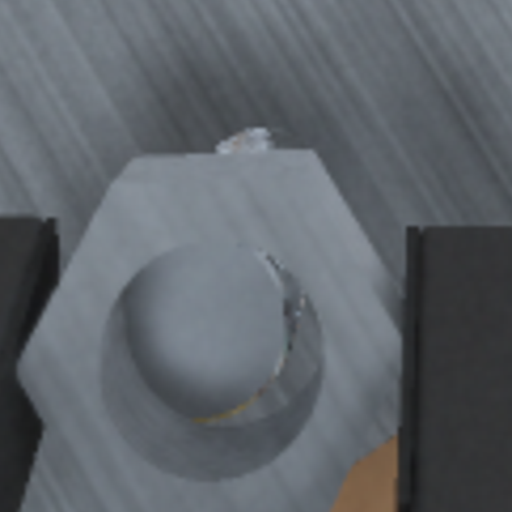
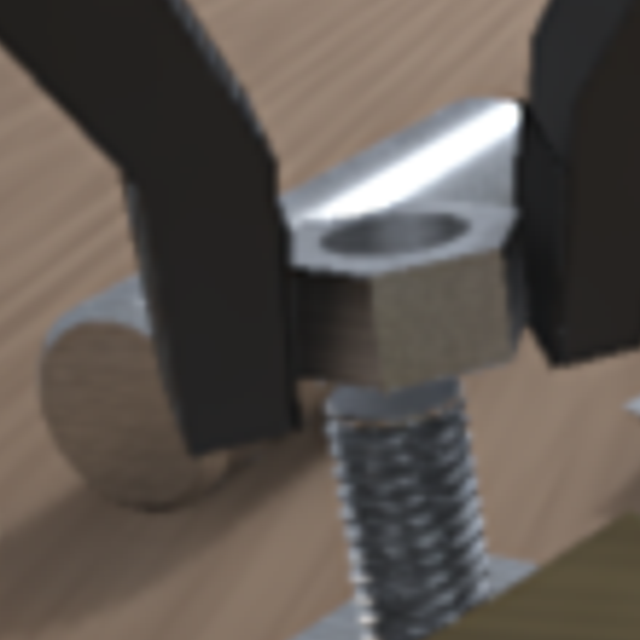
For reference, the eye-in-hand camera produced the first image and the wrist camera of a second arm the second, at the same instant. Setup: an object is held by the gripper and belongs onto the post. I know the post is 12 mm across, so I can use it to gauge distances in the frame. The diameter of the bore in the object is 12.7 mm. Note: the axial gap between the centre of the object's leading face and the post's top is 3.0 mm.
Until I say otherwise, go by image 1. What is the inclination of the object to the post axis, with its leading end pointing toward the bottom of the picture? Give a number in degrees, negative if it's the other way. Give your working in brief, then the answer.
Leading end at (228, 315)
10 mm back along its center line: (212, 358)
If it were straight, that would be at (207, 360)
The difference has a component of 1.8 px toward the top of the picture
At about 18.94 px/mm, that's 1.8 / 18.94 = 0.1 mm
Its rear end leans asin(0.1 / 10) = 1° that way, so its leading end points toward the bottom of the picture
So: 1
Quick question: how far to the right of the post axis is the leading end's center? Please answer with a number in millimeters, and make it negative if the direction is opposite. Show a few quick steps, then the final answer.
Leading end at (228, 315), post at (199, 326)
Gap along the axis ≈ 3.0 mm
Pushed straight on, it lands at (233, 303)
Its miss has a component of 33.9 px right
Scale that way ≈ 15.78 px/mm
Offset = 33.9 / 15.78 = 2.1 mm
So: 2.1
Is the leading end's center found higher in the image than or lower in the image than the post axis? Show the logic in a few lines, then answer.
Leading end at (228, 315), post at (199, 326)
Gap along the axis ≈ 3.0 mm
Pushed straight on, it lands at (233, 303)
Its miss has a component of 23.1 px toward the top of the picture
Scale that way ≈ 16.8 px/mm
Offset = 23.1 / 16.8 = 1.4 mm
So: Higher
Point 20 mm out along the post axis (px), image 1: (149, 425)
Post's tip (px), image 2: (394, 392)
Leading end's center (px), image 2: (408, 348)
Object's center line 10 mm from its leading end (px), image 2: (395, 236)
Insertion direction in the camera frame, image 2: [0.09, 0.95, 0.29]
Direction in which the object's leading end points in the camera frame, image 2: [0.08, 0.96, 0.27]
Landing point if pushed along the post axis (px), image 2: (413, 381)
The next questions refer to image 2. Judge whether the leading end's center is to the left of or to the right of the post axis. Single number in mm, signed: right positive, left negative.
1.7
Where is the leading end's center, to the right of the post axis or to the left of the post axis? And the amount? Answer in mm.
Right, 1.7 mm
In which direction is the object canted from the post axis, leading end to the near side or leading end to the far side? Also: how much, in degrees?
Near side, 1 deg
